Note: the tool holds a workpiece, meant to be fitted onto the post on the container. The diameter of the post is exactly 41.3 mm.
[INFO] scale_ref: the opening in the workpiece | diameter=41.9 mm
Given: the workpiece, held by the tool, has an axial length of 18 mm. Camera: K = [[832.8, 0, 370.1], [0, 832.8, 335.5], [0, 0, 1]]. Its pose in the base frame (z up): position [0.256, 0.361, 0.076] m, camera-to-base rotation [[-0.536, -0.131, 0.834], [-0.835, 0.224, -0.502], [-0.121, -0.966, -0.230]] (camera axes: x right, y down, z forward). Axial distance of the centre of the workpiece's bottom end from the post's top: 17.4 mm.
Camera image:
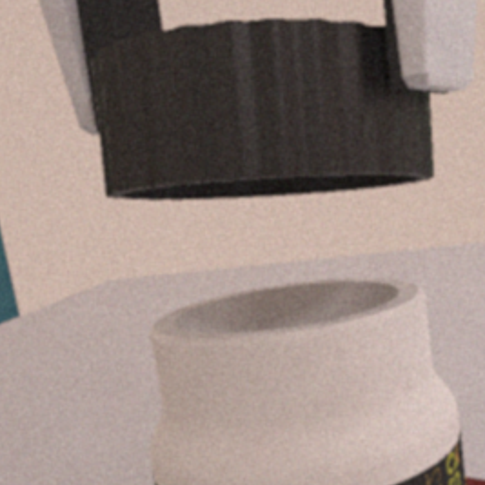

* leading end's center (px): (273, 188)
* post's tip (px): (287, 304)
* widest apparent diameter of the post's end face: 266 px
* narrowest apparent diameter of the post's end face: 48 px
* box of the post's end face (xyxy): [154, 277, 418, 338]
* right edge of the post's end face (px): (416, 286)
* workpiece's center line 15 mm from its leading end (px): (264, 80)
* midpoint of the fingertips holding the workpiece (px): (268, 113)
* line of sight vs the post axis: 80°
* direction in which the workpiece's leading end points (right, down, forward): [0.06, 0.99, 0.12]
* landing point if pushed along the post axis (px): (290, 307)
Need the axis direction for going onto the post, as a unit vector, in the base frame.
[0.00, 0.00, -1.00]
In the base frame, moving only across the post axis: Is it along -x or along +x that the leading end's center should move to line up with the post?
+x
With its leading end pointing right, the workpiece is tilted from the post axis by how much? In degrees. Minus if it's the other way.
-4
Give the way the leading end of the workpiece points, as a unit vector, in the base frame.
[-0.06, 0.11, -0.99]
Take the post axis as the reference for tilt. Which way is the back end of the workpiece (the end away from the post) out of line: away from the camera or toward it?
Away from the camera
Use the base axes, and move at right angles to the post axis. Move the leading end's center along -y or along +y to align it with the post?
-y
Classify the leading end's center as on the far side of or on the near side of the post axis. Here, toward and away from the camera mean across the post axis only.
near side
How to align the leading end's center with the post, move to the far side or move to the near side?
far side
